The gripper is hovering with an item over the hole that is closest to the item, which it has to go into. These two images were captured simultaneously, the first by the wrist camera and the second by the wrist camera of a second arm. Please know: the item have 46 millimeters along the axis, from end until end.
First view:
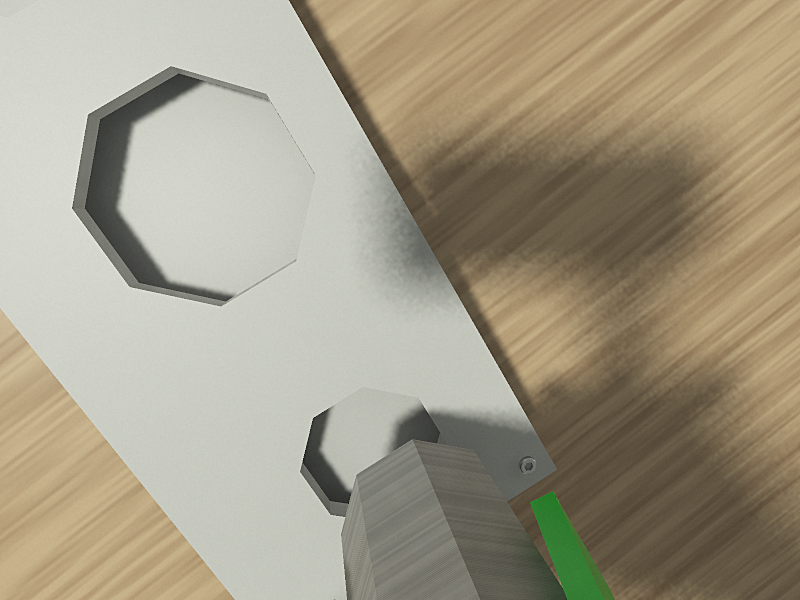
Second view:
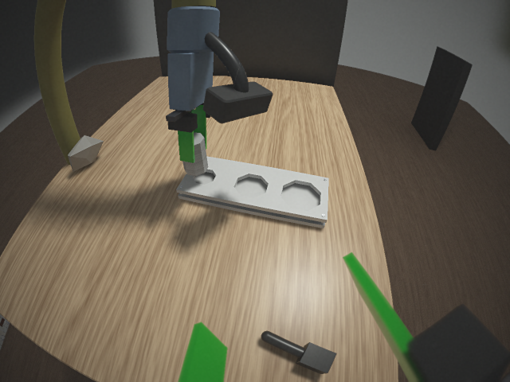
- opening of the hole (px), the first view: [374, 456]
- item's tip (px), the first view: [423, 515]
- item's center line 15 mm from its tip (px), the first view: [441, 566]
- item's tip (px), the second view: [196, 168]
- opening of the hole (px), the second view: [204, 176]
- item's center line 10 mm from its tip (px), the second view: [195, 162]
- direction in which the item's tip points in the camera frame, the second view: [-0.02, 0.70, 0.71]
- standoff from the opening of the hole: 16 mm
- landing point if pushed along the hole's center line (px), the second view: [197, 177]
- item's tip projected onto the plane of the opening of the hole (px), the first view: [409, 474]
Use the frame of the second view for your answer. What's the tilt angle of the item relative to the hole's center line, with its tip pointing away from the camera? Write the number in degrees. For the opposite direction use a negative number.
0
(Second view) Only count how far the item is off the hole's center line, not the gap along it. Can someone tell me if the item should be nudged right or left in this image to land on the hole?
It should be nudged right.
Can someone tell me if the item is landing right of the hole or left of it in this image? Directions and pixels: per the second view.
It's landing left of it.
